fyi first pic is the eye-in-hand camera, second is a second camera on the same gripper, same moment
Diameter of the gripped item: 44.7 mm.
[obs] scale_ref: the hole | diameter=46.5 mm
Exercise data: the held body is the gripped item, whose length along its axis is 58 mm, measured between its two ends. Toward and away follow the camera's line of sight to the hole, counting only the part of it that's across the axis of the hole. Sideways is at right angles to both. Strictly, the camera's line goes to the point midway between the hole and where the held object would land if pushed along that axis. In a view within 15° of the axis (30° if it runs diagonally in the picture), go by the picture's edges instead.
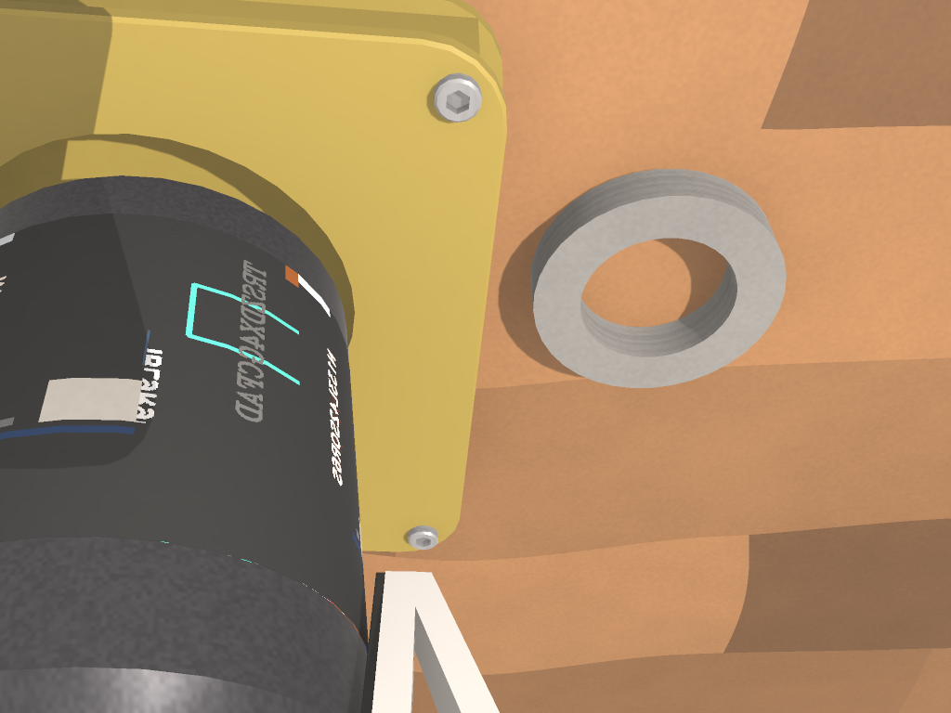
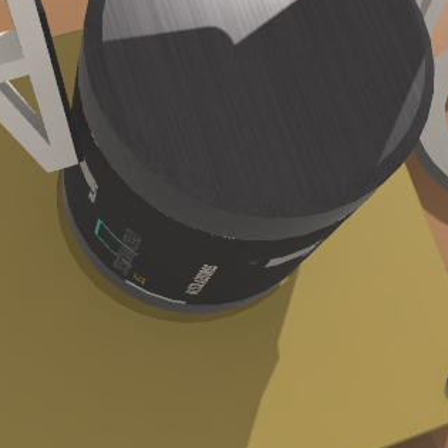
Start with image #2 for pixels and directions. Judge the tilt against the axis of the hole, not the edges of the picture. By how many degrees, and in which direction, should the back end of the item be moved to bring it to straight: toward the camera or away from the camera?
3°, toward the camera
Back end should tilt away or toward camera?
toward
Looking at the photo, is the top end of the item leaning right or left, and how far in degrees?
Right, 6°
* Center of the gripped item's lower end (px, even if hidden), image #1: [157, 326]
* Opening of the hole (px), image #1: [162, 303]
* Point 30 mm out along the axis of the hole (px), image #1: [93, 502]
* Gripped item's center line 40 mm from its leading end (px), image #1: [111, 628]
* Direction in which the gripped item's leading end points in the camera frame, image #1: [-0.14, -0.69, 0.71]
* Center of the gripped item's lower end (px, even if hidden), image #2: [192, 187]
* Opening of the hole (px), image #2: [190, 190]
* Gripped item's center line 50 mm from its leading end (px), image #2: [256, 64]
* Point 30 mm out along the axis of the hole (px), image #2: [198, 134]
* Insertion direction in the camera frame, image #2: [-0.13, 0.35, 0.93]
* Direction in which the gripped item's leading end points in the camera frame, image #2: [-0.24, 0.38, 0.89]
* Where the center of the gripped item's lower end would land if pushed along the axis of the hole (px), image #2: [191, 193]
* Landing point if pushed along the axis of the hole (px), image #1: [164, 306]
